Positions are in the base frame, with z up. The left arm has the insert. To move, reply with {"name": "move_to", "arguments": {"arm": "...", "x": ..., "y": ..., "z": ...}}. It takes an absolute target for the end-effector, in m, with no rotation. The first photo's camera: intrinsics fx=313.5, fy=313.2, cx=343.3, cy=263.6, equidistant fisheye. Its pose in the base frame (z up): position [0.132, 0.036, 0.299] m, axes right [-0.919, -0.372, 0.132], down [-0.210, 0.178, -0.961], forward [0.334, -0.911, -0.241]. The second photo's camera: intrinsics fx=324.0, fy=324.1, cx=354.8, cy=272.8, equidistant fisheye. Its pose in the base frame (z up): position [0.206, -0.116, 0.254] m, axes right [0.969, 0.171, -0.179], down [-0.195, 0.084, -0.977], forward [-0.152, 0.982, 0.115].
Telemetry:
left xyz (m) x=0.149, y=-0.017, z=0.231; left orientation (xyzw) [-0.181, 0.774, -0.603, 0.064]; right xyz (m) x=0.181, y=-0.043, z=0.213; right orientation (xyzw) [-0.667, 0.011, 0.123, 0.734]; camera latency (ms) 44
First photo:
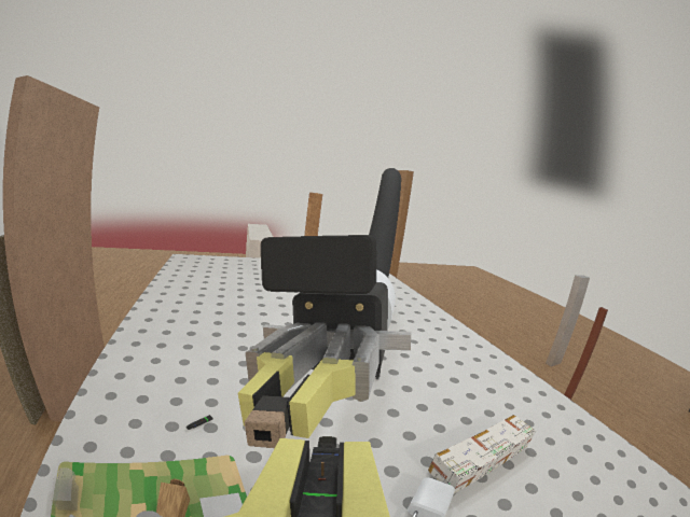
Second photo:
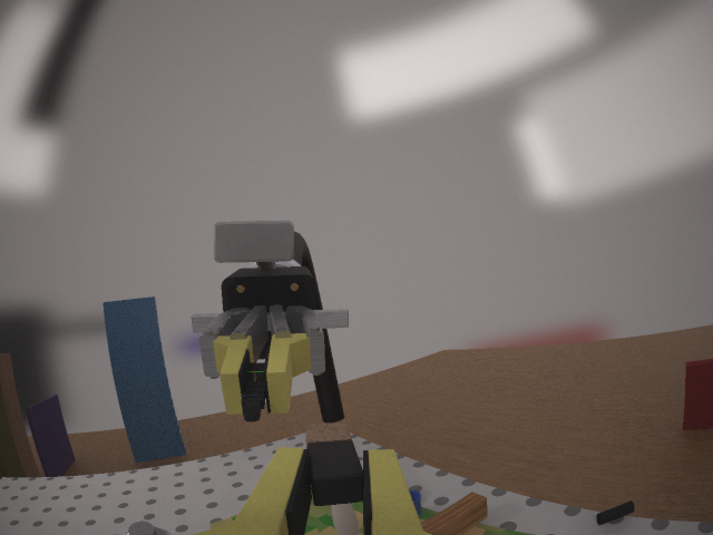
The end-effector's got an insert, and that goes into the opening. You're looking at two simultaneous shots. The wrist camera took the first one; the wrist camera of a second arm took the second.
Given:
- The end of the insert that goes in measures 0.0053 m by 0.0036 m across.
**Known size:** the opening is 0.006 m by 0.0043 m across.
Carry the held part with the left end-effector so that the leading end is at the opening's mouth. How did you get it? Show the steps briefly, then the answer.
Now at x=0.149, y=-0.017, z=0.231
Move by x=0.022, y=0.003, z=-0.008
x: 0.149 + 0.022 = 0.171
y: -0.017 + 0.003 = -0.014
z: 0.231 - 0.008 = 0.223
=> {"name": "move_to", "arguments": {"arm": "left", "x": 0.171, "y": -0.014, "z": 0.223}}
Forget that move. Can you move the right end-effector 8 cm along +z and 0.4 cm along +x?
{"name": "move_to", "arguments": {"arm": "right", "x": 0.185, "y": -0.043, "z": 0.293}}
